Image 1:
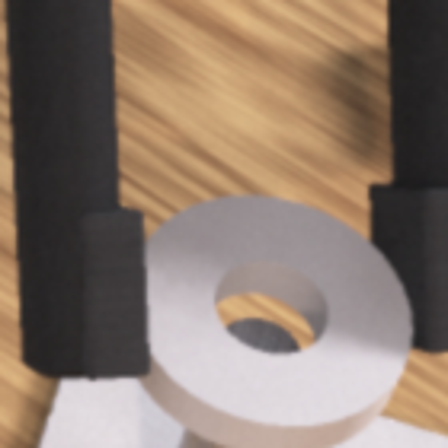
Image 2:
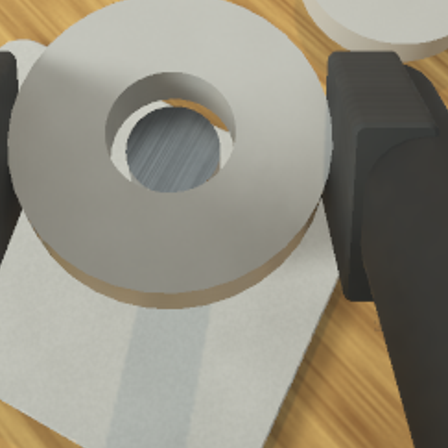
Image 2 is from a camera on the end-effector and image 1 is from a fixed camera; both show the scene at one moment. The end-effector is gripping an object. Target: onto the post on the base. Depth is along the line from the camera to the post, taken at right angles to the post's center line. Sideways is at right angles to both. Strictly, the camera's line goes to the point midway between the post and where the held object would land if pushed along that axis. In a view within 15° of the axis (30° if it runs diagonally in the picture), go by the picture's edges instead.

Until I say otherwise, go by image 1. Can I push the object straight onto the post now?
Yes. It's lined up and straight, so guide it straight on.
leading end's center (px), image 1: [259, 339]
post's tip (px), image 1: [259, 353]
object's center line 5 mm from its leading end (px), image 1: [266, 320]
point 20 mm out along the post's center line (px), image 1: [289, 275]
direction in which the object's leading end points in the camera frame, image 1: [-0.10, 0.59, 0.80]
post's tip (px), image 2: [173, 149]
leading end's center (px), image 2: [172, 155]
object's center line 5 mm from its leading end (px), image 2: [171, 140]
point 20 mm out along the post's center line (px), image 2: [166, 86]
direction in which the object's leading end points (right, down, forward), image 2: [0.00, 0.48, 0.88]
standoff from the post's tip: 1.6 mm
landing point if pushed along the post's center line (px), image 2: [173, 159]
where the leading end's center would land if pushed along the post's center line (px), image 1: [256, 345]
